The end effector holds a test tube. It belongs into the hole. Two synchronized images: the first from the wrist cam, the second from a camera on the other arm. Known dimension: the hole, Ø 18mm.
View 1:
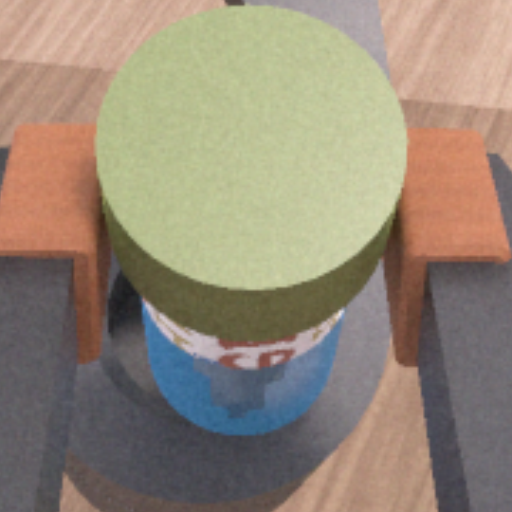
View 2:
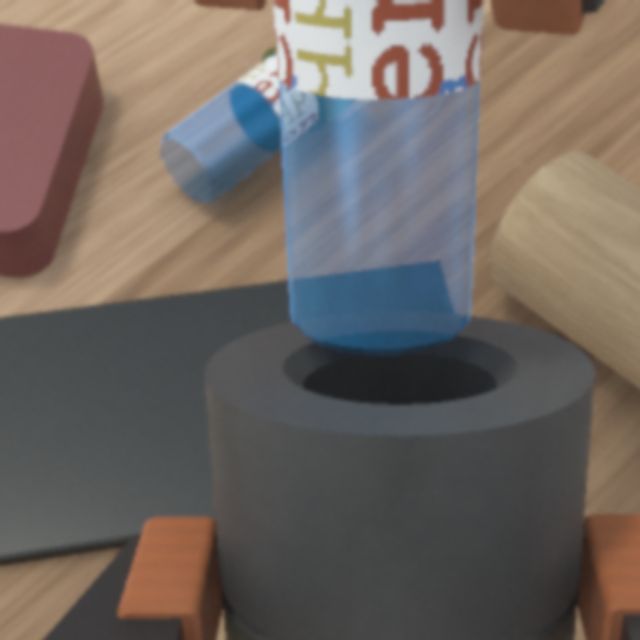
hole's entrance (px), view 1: (203, 310)
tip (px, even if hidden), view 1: (241, 347)
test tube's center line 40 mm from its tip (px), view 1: (250, 174)
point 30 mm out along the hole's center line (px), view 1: (218, 229)
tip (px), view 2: (381, 321)
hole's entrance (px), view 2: (400, 364)
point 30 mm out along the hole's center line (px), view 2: (400, 6)
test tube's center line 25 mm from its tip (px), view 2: (379, 39)
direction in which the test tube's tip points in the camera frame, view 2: [0.00, 0.83, 0.55]
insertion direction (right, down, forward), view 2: [0.00, 0.89, 0.45]
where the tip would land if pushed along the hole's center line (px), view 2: (381, 348)
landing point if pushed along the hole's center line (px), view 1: (239, 352)
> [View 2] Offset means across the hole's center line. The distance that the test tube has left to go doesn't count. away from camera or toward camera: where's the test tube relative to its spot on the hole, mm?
away from camera, 5 mm
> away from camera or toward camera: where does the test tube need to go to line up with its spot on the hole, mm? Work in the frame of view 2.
toward camera, 5 mm
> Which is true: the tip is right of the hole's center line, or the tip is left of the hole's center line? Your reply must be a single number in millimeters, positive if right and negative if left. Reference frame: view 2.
-2
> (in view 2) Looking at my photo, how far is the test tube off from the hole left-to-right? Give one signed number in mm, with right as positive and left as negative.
-2 mm
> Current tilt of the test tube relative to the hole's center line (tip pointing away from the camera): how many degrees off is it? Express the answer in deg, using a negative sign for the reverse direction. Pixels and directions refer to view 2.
7
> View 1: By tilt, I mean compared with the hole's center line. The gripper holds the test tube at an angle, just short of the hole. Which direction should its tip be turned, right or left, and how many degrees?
Left, 3 degrees
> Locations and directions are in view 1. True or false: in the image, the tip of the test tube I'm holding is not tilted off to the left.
True
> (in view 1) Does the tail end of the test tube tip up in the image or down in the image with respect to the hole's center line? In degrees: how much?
up, 6°
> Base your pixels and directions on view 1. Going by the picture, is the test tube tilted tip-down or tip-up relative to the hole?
tip-down
